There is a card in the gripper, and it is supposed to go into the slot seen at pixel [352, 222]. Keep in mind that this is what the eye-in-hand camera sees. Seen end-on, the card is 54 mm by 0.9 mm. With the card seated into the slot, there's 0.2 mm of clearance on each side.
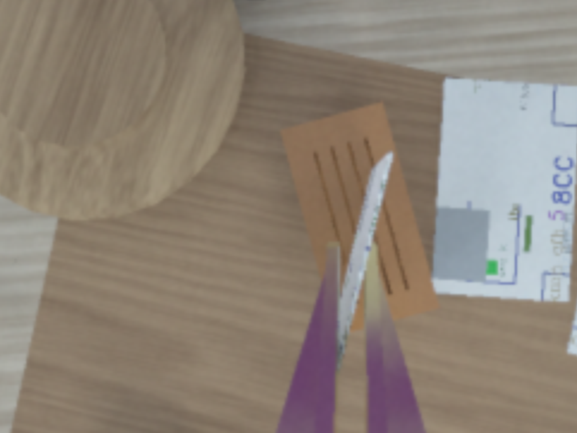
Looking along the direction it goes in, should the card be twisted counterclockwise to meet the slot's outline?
Yes.
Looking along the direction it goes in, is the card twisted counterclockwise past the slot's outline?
No.
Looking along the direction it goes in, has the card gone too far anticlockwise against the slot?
No
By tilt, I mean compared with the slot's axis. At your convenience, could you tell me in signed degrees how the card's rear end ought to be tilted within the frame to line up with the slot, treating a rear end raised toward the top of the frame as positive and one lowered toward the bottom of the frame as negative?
+2°
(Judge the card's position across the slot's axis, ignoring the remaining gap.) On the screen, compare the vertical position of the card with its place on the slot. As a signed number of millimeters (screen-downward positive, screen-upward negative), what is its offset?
+7.8 mm
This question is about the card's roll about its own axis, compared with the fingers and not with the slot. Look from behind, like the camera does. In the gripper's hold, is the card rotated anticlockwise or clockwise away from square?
It's rotated clockwise by 14 degrees.
